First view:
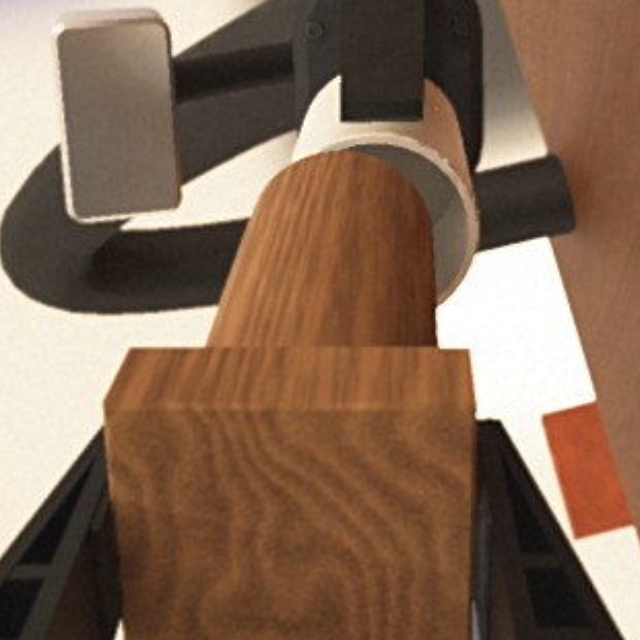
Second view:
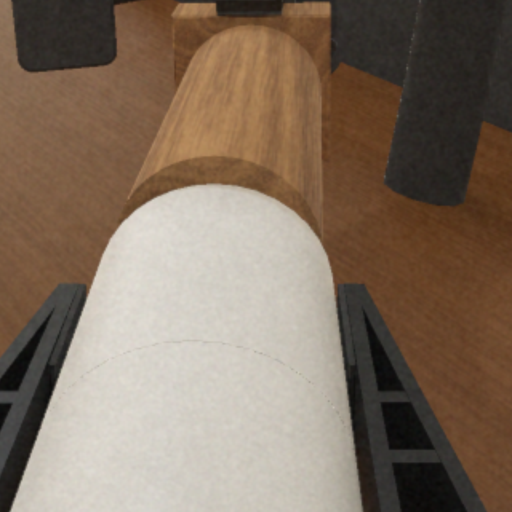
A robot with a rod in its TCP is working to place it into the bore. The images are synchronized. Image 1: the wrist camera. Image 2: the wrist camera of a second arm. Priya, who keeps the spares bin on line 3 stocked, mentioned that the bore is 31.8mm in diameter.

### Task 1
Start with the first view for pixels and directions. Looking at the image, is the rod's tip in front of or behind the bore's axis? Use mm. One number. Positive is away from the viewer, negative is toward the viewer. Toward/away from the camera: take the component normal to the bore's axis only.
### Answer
1.2

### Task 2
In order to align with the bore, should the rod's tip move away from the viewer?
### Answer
No

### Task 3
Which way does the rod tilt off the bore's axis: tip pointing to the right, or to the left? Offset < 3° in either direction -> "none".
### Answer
none

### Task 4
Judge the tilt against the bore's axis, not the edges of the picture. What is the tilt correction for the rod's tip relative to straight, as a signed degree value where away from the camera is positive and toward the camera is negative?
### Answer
+3°

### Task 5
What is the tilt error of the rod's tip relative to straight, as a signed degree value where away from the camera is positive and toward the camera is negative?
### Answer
-3°
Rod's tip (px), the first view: (341, 238)
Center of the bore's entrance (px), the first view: (376, 233)
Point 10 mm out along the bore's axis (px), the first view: (375, 253)
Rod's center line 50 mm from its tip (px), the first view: (320, 380)
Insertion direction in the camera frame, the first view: [-0.01, -0.26, 0.97]
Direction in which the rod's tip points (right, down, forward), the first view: [-0.01, -0.31, 0.95]
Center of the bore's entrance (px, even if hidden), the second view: (215, 290)
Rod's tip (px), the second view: (218, 252)
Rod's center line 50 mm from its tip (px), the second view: (244, 130)
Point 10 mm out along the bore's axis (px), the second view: (219, 257)
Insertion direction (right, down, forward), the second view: [0.02, 0.29, -0.96]
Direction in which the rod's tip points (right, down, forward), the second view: [-0.03, 0.29, -0.96]
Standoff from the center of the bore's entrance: 0.9 mm
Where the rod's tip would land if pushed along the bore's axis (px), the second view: (218, 255)
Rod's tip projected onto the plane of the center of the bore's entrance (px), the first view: (341, 236)
